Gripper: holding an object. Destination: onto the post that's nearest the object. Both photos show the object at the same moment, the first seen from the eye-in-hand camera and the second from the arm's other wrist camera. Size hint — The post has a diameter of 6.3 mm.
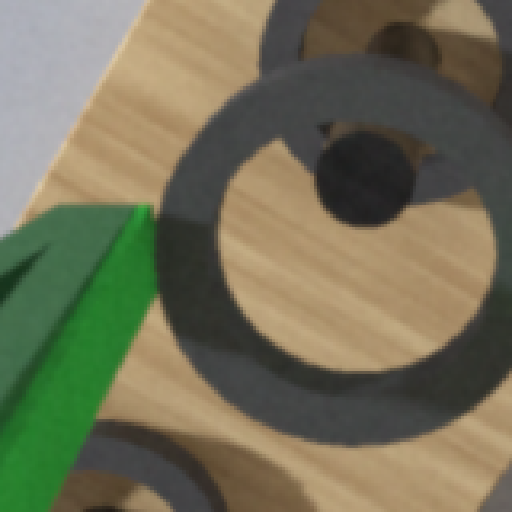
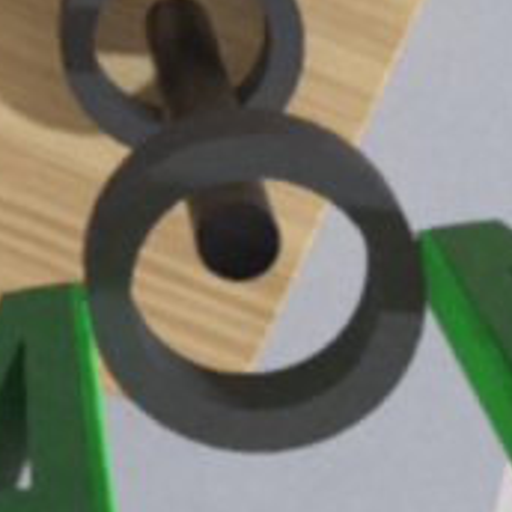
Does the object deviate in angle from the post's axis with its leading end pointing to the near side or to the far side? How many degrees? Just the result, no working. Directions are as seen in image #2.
0°
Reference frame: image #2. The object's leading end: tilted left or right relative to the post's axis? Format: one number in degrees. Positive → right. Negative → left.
0
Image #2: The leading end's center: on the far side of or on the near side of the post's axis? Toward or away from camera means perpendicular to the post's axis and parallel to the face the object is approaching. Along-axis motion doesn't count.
Near side
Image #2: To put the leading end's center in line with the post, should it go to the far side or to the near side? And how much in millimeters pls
Far side, 2.0 mm
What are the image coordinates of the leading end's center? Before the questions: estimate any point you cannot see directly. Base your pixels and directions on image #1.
x=358, y=240
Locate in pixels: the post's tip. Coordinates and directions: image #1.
x=364, y=180
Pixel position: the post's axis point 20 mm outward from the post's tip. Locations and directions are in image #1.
x=334, y=273
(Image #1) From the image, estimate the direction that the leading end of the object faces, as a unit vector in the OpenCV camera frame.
[-0.01, -0.26, 0.96]
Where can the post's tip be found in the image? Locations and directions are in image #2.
x=238, y=241
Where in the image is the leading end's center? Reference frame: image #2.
x=245, y=261
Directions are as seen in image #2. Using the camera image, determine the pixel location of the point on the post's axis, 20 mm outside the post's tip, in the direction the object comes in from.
x=283, y=403
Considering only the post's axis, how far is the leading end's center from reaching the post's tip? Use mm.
6.5 mm
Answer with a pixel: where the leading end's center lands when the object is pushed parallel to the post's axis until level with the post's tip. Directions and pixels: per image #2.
x=232, y=215
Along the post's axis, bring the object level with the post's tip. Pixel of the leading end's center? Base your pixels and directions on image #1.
x=366, y=212
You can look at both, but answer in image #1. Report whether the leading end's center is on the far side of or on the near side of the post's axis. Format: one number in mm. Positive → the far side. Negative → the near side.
1.9
